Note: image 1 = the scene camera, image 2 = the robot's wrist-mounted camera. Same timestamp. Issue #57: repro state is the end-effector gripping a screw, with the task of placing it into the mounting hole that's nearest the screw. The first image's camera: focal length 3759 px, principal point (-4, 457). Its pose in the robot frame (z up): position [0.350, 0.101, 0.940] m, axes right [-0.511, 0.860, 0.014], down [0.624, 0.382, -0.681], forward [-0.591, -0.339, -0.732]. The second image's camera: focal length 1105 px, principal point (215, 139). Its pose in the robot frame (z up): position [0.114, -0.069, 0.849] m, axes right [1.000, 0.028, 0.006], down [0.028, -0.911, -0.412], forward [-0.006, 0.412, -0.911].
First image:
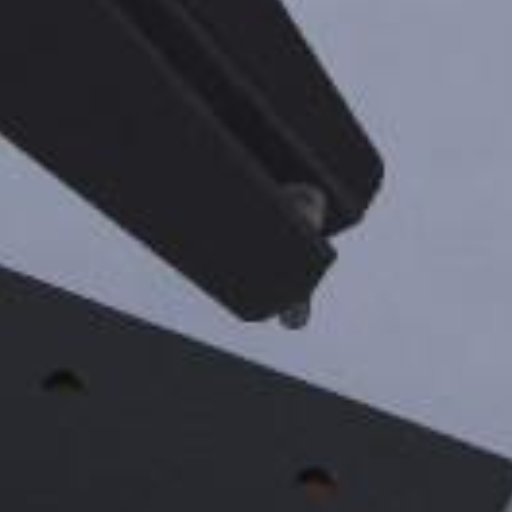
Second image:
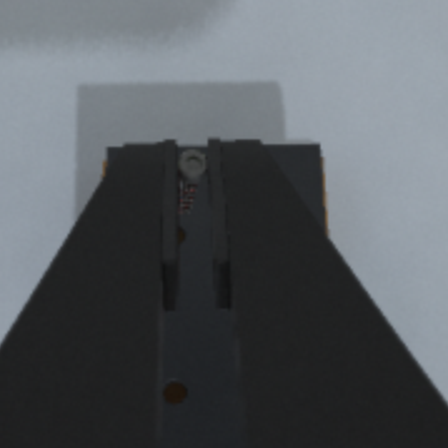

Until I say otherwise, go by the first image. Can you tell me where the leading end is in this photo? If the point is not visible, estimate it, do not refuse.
(294, 319)
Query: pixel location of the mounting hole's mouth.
(315, 480)
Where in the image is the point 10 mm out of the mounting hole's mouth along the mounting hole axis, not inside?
(323, 413)
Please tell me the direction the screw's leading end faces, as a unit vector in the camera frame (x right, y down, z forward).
[0.03, 0.60, 0.80]
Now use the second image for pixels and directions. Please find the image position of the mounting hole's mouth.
(173, 234)
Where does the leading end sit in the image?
(182, 206)
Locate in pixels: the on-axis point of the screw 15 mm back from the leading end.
(191, 171)
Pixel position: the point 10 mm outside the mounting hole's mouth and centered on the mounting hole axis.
(172, 215)
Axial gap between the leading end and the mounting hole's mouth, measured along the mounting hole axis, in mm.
23.7 mm
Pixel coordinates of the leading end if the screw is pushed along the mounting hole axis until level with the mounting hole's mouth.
(184, 251)
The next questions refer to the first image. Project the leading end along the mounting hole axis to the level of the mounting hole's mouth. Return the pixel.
(277, 481)
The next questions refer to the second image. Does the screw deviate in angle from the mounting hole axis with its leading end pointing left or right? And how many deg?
left, 7°
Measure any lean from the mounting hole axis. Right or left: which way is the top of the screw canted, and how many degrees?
Right, 7 degrees
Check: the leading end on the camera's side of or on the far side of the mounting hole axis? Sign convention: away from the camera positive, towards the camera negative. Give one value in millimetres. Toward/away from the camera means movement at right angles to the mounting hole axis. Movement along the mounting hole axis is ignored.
-3.5
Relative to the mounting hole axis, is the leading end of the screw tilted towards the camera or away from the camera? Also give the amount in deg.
0°
